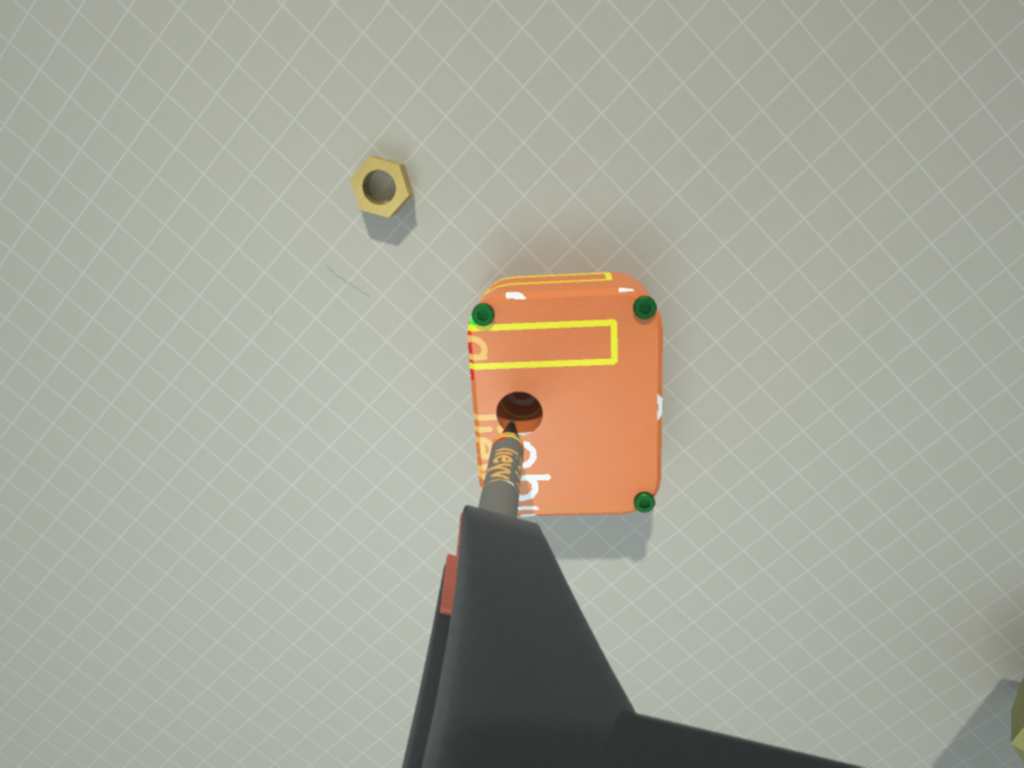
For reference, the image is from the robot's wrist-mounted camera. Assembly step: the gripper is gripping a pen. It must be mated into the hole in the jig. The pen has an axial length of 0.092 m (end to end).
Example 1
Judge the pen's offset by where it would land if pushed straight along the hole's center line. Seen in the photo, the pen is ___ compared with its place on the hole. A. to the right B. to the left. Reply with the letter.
B
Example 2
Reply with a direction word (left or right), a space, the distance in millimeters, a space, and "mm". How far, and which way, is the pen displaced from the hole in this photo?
left 1.7 mm
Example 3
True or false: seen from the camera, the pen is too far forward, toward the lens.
False
